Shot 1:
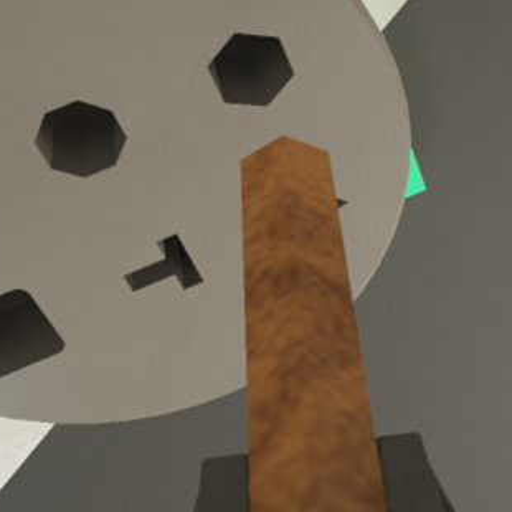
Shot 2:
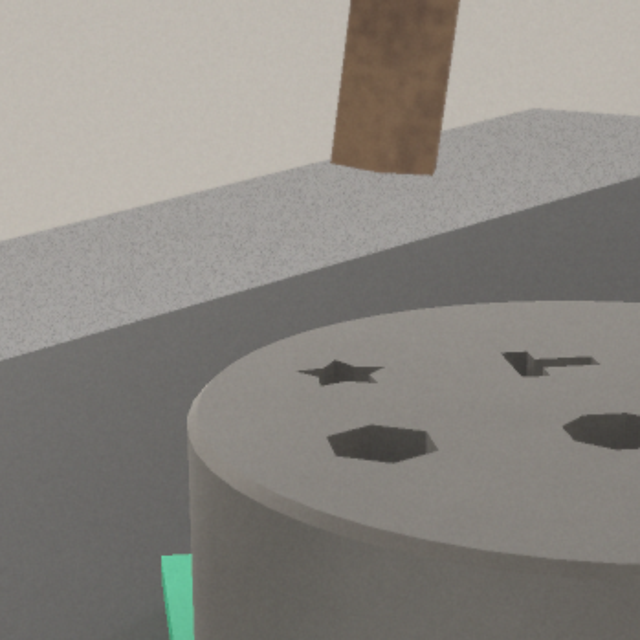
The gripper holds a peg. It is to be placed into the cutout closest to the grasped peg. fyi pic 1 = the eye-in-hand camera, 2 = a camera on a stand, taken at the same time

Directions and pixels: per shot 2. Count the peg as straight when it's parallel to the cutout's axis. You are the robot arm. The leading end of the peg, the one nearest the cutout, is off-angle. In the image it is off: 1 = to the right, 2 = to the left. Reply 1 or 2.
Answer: 2
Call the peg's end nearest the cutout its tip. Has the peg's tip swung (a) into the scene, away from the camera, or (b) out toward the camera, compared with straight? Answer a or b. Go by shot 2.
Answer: b
